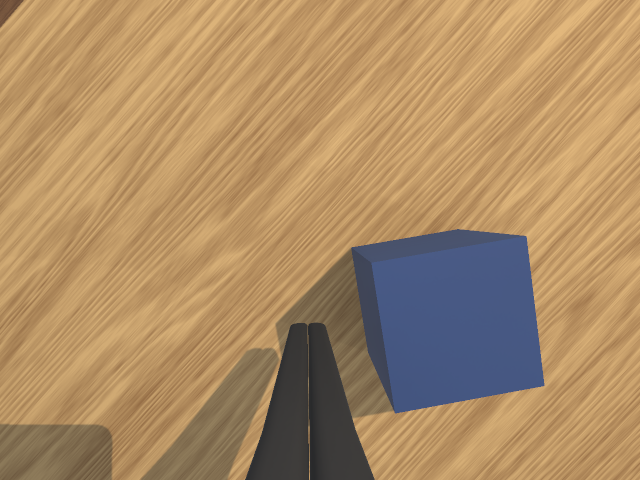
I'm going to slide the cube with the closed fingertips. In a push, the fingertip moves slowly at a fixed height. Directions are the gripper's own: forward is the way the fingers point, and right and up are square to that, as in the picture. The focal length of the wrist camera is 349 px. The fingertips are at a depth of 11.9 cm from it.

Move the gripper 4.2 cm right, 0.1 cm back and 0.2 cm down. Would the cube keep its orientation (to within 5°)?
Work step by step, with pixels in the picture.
The push goes from [307, 330] to [428, 333].
In the picture, it goes mostly right.
The center of mass is at [432, 305].
The push's line passes below the center of mass.
Pushing right, below the center of mass, turns it counterclockwise.
Answer: No.
